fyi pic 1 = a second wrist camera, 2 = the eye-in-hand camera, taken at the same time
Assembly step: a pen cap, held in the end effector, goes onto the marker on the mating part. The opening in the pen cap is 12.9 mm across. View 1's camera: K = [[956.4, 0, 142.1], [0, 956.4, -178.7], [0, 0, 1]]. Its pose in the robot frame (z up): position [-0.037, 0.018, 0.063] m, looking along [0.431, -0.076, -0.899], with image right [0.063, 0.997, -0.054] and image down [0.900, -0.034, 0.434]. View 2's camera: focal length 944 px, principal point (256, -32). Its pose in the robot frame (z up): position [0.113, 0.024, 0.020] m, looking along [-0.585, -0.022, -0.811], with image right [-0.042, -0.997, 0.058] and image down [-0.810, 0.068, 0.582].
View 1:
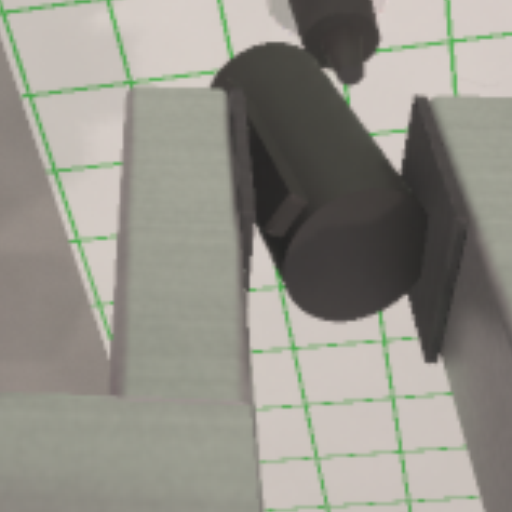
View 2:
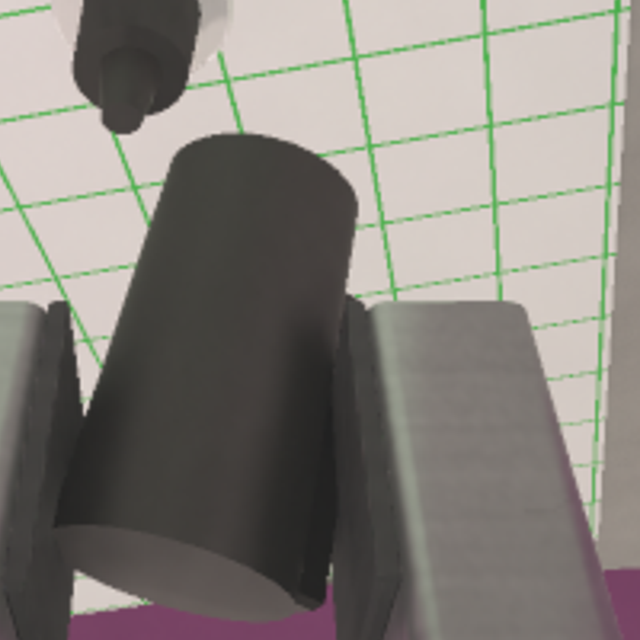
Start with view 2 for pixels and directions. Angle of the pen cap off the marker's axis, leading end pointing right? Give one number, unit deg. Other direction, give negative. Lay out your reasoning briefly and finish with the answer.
Leading end at (262, 190)
20 mm back along its center line: (203, 431)
If it were straight, that would be at (262, 408)
The difference has a component of 53.7 px left
At about 14.61 px/mm, that's 53.7 / 14.61 = 3.7 mm
Its tail end leans asin(3.7 / 20) = 11° that way, so its leading end points right
Answer: 11

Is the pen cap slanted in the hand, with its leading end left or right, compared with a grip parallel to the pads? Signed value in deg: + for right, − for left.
14

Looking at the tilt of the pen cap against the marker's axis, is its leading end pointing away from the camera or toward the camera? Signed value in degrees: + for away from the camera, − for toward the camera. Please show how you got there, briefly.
If it were straight, the pen cap would be seen about 45° from end-on
It's seen about 58° from end-on
Its tail end leans 58 - 45 = 13° away from the camera, so its leading end points toward the camera
Answer: -13

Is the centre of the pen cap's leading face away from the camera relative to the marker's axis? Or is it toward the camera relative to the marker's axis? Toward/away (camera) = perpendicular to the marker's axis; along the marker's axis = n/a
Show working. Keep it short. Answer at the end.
View 2: leading end at (262, 190), marker at (121, 119)
View 1: leading end at (265, 97), marker at (350, 75)
Let g be the gap along the axis, d the offset away from view 2's camera, and s the offset to the right in view 2
s ≈ 12.8 mm
In view 2 it looks 3.9 mm out along the axis: 0.66 g + 0.74 d - 0.08 s = 3.9
In view 1 it looks 0.2 mm out along the axis: 0.72 g - 0.64 d - 0.26 s = 0.2
Solving: g = 6.0 mm, d = 1.3 mm
Answer: Away
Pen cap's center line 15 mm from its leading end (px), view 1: (308, 170)
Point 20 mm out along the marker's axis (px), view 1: (384, 198)
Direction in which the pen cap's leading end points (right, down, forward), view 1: [-0.21, -0.29, 0.93]
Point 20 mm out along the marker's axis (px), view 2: (85, 305)
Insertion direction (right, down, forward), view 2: [0.01, -0.52, 0.85]
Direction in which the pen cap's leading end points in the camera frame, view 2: [0.21, -0.67, 0.71]
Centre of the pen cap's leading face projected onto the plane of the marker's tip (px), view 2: (262, 142)
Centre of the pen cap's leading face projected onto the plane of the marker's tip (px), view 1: (259, 63)
